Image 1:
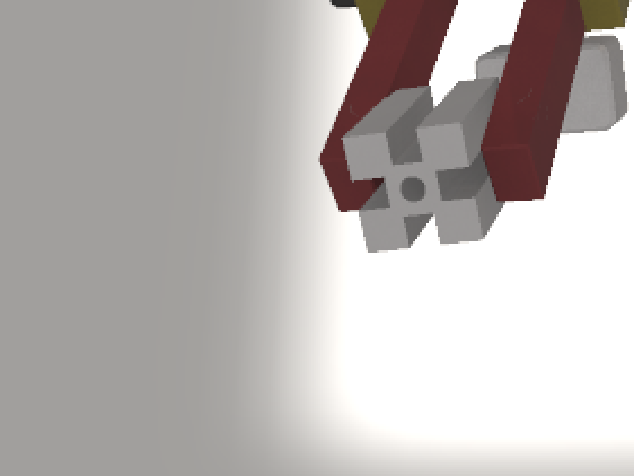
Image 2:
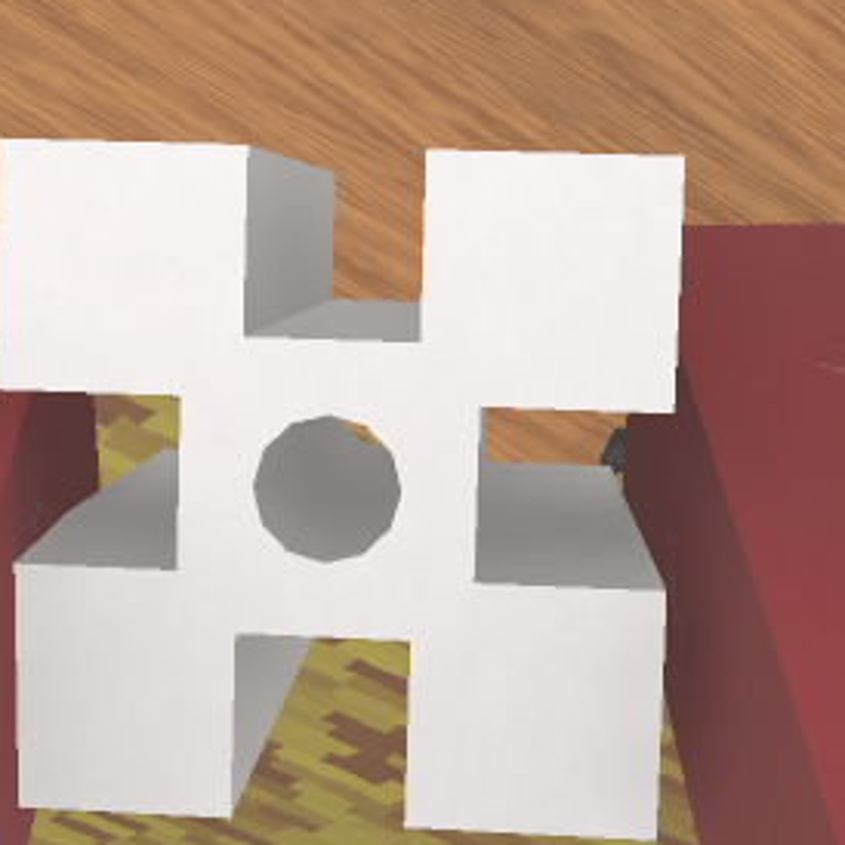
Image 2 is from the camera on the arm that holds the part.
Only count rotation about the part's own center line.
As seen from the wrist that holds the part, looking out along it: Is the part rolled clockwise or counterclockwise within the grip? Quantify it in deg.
2° clockwise

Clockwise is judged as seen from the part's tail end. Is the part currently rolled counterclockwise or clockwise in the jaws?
clockwise

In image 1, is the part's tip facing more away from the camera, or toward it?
toward

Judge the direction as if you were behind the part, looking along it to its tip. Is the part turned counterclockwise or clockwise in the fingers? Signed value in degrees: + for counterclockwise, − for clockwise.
-2
